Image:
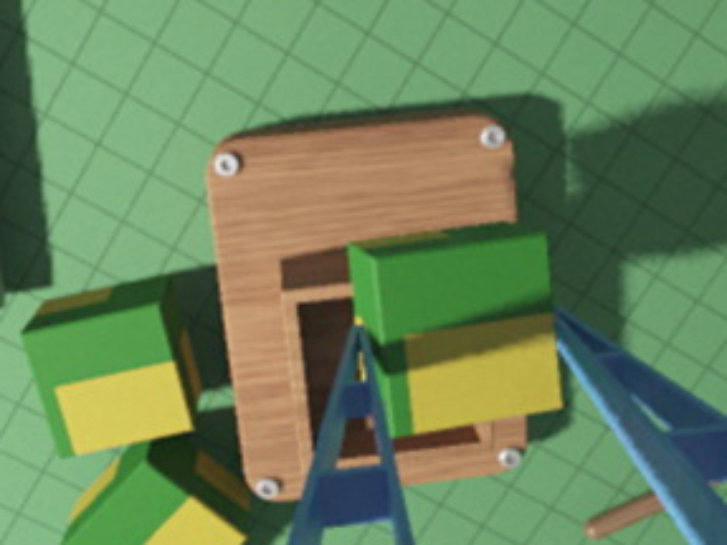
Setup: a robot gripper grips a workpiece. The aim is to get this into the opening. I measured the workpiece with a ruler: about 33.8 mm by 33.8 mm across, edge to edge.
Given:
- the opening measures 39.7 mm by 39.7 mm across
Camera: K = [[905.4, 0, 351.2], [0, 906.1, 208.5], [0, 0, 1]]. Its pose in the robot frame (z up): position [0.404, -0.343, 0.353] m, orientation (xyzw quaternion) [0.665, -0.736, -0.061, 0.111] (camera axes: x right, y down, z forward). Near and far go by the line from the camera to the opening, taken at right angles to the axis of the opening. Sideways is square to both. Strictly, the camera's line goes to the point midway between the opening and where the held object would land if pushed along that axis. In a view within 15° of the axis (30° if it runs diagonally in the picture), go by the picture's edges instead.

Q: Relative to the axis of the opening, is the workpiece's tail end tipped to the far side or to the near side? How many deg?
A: 6.1° to the near side
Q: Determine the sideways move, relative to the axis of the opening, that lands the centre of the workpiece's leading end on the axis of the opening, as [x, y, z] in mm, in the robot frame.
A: [-19.0, 9.1, 0.0]
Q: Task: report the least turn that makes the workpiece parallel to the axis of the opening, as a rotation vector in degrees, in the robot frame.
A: [-7, -8, 0]
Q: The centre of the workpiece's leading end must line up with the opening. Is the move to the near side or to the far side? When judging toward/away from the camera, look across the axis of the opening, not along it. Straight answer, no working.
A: Far side
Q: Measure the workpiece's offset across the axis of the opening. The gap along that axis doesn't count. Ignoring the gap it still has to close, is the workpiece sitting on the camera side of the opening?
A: Yes
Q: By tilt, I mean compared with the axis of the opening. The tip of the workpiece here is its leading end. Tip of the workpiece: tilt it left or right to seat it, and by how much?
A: Right by 8.9°
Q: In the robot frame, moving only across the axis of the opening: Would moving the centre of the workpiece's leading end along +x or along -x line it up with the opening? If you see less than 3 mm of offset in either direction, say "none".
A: -x
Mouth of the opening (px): [391, 374]
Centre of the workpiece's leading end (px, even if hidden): [433, 309]
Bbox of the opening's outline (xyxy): [295, 282, 482, 463]
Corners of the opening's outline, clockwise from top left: [295, 302], [472, 282], [482, 442], [313, 463]
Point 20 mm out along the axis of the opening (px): [403, 414]
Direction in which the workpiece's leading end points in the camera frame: [-0.19, -0.08, 0.98]
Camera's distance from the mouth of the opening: 21.0 cm
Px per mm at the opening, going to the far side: 4.0
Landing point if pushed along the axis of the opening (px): [424, 291]
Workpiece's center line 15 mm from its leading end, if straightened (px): [446, 336]
